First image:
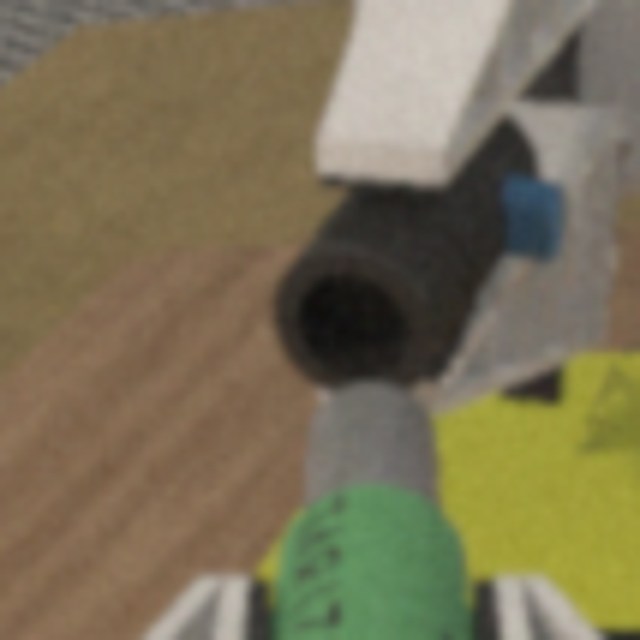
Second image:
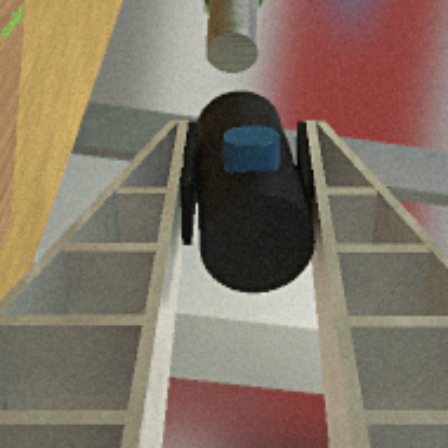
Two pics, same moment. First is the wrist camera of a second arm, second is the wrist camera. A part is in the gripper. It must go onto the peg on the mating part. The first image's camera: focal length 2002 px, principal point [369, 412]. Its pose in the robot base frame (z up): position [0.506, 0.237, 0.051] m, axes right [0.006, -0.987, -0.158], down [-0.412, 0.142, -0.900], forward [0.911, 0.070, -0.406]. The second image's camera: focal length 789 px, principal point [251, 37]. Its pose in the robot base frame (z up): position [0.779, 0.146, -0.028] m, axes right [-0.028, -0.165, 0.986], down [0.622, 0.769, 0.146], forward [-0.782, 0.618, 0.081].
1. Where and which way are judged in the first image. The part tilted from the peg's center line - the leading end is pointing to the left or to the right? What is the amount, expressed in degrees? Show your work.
Leading end at [352, 327]
30 mm back along its center line: [447, 195]
If it were straight, that would be at [355, 213]
The difference has a component of 92.0 px to the right
At about 9.6 px/mm, that's 92.0 / 9.6 = 9.6 mm
Its tail end leans asin(9.6 / 30) = 19° that way, so its leading end points to the left
So: Left, 19°

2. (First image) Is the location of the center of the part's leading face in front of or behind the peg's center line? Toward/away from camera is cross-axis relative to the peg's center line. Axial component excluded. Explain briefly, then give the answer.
The first image: leading end at [352, 327], peg at [372, 442]
The second image: leading end at [238, 129], peg at [232, 53]
Let g be the gap along the axis, d the offset away from the first image's camera, and s the offset to the right in the first image
s ≈ -1.8 mm
In the first image it looks 10.4 mm out along the axis: 0.45 g - 0.89 d - 0.01 s = 10.4
In the second image it looks 14.1 mm out along the axis: 0.64 g + 0.03 d - 0.77 s = 14.1
Solving: g = 19.9 mm, d = -1.6 mm
So: In front

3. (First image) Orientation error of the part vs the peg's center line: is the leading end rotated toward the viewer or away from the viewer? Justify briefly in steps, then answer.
Leading end at [352, 327]
30 mm back along its center line: [447, 195]
If it were straight, that would be at [355, 213]
The difference has a component of 24.7 px toward the viewer
At about 9.07 px/mm, that's 24.7 / 9.07 = 2.7 mm
Its tail end leans asin(2.7 / 30) = 5° that way, so its leading end points away from the viewer
So: Away
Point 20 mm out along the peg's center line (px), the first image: [372, 343]
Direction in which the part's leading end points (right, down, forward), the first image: [-0.32, 0.49, -0.81]
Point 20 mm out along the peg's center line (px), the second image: [230, 122]
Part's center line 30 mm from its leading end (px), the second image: [253, 219]
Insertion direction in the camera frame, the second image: [0.00, -0.63, 0.78]
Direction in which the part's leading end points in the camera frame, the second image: [-0.09, -0.34, 0.94]
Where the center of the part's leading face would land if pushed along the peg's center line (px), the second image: [239, 59]
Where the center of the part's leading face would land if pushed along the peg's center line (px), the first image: [350, 424]

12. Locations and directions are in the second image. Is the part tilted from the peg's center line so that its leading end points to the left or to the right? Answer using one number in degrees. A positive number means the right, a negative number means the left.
-5

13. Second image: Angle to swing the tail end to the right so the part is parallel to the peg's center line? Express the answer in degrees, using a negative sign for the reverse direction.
-5
